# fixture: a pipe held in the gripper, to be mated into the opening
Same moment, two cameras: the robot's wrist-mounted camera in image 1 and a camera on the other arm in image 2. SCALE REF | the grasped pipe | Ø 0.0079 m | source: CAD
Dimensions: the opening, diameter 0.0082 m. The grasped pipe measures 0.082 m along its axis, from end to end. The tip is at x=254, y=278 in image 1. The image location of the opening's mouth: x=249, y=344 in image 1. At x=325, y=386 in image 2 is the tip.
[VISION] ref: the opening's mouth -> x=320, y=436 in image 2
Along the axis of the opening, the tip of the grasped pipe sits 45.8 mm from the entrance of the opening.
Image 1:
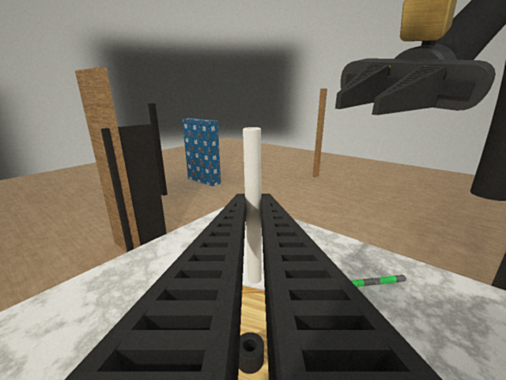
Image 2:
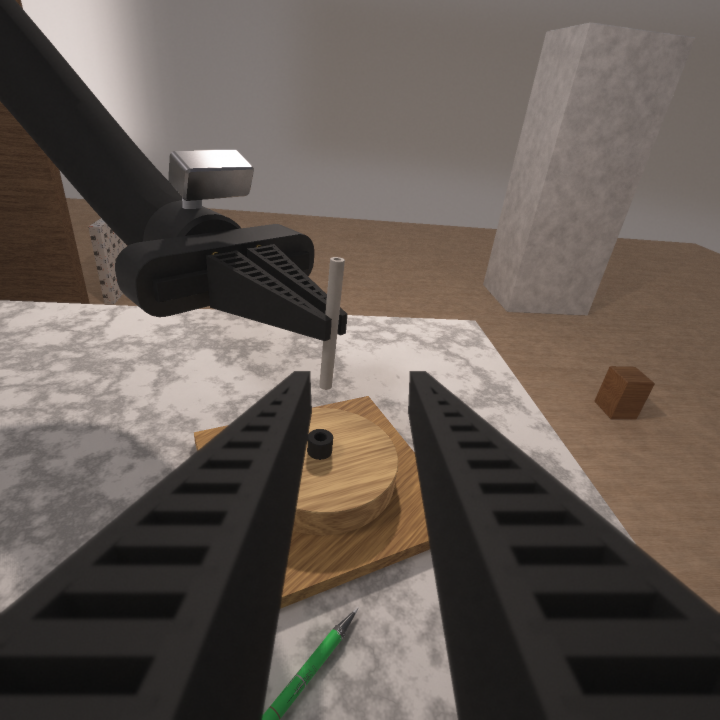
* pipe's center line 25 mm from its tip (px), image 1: x=254, y=240
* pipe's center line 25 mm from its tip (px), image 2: x=328, y=351
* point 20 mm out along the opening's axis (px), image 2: x=322, y=413
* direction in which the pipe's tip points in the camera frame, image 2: [-0.12, 0.85, 0.51]
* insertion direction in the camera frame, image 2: [-0.10, 0.85, 0.51]
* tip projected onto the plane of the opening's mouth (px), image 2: x=321, y=441
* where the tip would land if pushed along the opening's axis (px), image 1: x=254, y=337
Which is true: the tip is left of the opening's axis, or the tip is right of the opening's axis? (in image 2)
right
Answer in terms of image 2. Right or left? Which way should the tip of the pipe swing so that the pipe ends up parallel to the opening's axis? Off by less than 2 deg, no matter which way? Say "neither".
neither
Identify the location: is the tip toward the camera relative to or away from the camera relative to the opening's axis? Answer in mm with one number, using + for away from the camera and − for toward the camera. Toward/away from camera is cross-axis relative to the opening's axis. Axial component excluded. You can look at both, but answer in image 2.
-5.3
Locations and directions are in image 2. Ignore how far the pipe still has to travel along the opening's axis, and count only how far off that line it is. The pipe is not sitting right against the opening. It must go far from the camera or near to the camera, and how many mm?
Far from the camera, by 5.3 mm.
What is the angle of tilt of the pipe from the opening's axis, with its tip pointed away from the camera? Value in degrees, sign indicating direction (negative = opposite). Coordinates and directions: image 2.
0
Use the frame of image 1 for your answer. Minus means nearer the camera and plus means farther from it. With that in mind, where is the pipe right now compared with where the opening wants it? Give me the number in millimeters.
+4.5 mm
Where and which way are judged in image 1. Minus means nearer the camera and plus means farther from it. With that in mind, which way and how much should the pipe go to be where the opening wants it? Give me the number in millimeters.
-4.5 mm
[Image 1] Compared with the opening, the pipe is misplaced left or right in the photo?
Right
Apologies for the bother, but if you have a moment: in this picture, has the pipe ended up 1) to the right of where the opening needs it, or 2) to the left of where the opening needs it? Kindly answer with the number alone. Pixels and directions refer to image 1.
1
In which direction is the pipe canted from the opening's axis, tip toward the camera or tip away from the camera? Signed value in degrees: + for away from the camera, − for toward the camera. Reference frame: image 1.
-1
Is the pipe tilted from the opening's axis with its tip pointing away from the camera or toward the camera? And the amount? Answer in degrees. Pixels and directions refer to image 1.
1 deg toward
